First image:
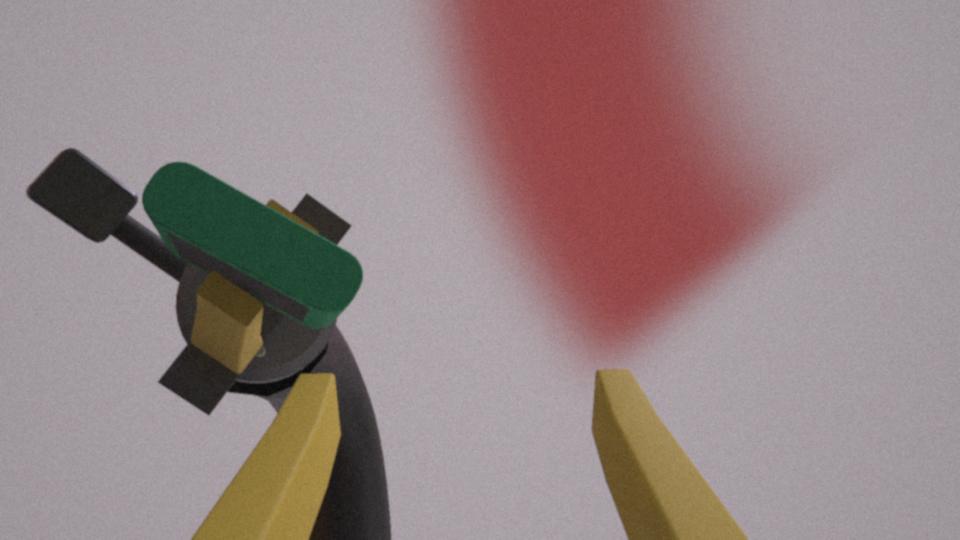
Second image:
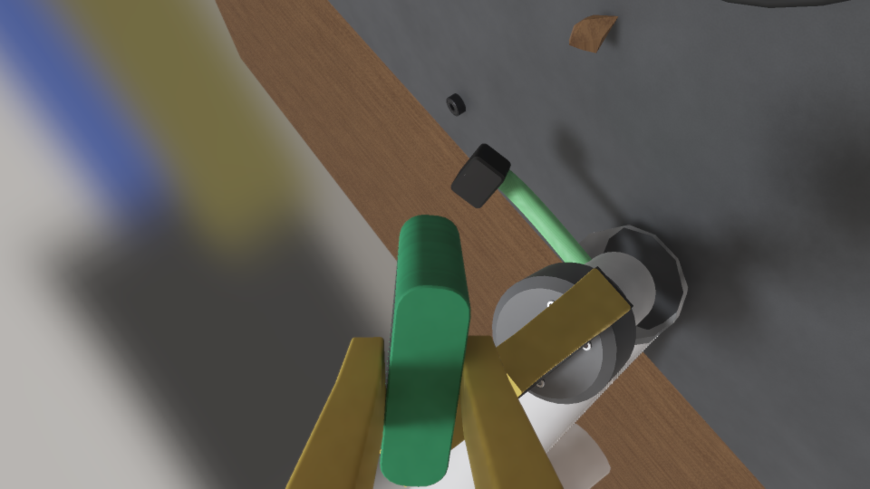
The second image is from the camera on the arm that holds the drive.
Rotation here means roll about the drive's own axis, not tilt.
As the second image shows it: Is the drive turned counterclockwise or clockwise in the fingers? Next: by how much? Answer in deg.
Clockwise, 6°

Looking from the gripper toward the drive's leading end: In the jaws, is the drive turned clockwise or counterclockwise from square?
Clockwise

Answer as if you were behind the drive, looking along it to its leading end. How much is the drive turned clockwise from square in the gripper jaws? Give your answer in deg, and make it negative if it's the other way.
6
